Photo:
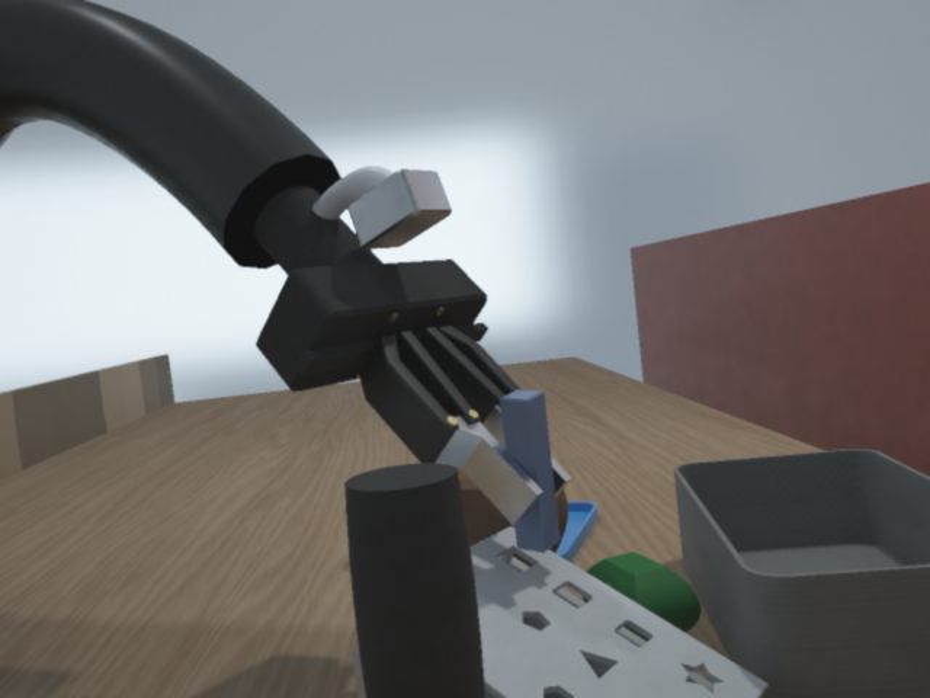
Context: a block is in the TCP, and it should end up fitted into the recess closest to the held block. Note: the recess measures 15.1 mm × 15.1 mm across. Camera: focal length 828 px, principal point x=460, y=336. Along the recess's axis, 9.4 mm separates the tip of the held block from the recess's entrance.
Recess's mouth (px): x=516, y=558
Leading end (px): x=538, y=545
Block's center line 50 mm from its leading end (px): x=527, y=439
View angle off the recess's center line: 58.7°
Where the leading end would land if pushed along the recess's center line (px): x=533, y=562
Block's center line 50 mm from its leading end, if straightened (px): x=567, y=446

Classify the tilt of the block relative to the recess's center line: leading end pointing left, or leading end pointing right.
Right

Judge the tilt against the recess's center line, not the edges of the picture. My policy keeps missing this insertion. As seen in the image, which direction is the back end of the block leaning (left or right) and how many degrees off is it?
Left, 20.7 degrees

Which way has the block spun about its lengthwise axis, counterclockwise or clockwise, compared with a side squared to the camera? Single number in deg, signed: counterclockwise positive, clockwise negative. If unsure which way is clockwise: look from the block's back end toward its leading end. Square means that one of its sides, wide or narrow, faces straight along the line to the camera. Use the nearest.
-32.6

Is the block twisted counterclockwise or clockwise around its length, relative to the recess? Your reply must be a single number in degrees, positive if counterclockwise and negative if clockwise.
3.7

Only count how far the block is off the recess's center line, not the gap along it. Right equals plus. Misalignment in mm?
8 mm

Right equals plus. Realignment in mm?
-8 mm

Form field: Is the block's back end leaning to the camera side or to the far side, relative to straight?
The back end leans 3.6° to the far side.

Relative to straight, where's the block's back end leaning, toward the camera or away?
It's leaning away from the camera.
